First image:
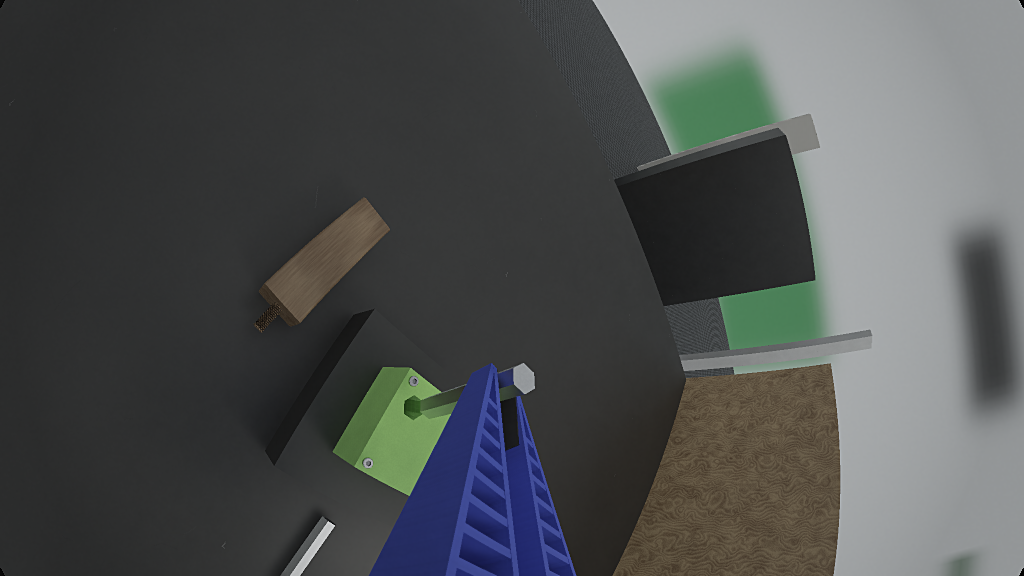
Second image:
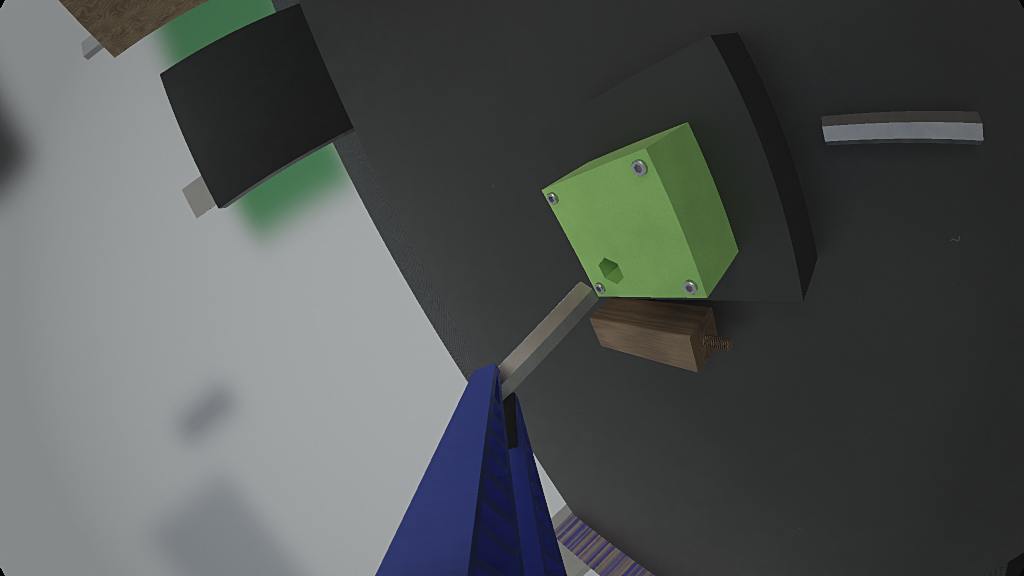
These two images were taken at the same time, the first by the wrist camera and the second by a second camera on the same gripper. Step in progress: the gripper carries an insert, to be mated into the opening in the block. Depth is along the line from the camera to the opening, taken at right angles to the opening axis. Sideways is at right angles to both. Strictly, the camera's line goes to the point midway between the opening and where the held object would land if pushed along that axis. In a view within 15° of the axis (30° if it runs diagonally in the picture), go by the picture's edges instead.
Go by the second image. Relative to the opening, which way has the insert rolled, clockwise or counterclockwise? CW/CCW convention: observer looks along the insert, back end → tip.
clockwise
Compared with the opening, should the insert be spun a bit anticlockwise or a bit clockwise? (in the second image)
anticlockwise
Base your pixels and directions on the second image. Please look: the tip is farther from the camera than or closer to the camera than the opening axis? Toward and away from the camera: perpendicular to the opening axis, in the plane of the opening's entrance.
farther
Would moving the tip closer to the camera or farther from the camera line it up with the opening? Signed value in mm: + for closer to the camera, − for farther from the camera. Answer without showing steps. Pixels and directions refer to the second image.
+1.6
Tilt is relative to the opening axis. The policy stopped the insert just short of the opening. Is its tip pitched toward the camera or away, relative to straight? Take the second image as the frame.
Its tip is pitched toward the camera.
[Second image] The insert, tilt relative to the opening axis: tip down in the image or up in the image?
up
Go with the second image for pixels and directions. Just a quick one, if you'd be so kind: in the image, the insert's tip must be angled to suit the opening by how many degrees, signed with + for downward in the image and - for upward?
+5°
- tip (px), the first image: (429, 407)
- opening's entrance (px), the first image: (413, 407)
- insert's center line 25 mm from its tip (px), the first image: (454, 400)
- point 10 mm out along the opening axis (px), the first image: (423, 409)
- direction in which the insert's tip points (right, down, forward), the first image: [-0.66, 0.40, 0.64]
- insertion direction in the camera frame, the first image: [-0.72, 0.16, 0.67]
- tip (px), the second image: (587, 291)
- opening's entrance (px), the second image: (610, 271)
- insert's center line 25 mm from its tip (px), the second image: (549, 332)
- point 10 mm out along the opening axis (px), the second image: (597, 283)
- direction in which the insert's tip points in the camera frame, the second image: [0.70, -0.69, 0.19]
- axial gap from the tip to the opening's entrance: 15.7 mm
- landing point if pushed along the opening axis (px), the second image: (609, 272)
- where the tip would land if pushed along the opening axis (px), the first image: (414, 404)
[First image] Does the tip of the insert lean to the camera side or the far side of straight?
It leans to the far side, by 6°.
